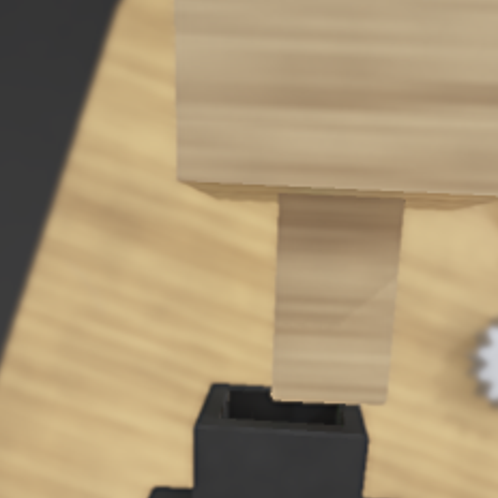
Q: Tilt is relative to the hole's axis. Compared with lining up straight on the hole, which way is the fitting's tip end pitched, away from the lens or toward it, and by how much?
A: Toward the lens, 6°
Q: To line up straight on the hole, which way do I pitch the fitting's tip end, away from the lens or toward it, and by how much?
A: Away from the lens, 6°
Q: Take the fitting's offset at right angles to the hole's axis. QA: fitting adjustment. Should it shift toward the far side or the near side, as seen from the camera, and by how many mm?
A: Far side, 4.3 mm
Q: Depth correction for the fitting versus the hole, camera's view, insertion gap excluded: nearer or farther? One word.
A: farther
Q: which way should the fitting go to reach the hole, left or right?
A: left
